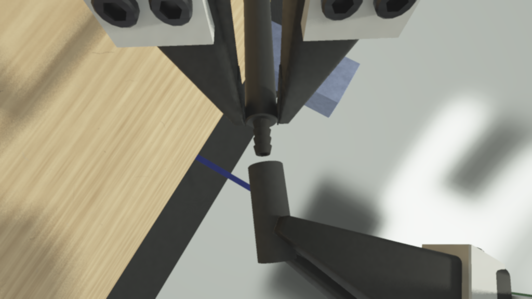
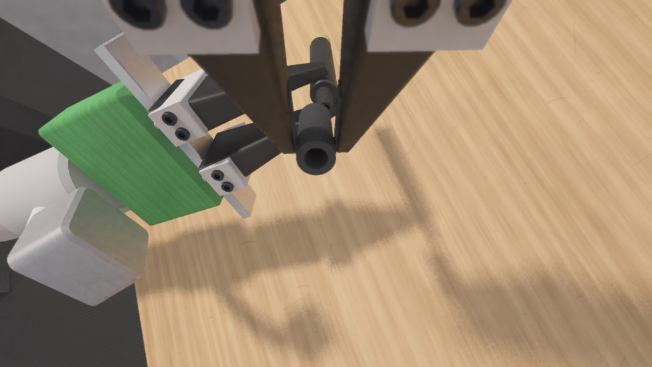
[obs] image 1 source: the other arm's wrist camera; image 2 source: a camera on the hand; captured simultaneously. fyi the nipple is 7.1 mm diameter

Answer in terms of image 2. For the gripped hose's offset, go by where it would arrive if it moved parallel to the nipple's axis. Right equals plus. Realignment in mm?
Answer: 4.2 mm

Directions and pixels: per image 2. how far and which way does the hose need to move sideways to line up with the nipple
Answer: 4.2 mm right

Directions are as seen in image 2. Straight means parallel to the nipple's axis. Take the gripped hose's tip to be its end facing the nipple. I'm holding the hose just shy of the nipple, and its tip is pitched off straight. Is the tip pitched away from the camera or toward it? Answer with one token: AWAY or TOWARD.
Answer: AWAY

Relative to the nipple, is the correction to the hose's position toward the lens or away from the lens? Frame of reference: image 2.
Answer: Toward the lens

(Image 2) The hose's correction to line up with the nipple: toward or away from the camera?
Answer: Toward

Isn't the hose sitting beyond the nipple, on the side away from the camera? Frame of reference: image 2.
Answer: Yes
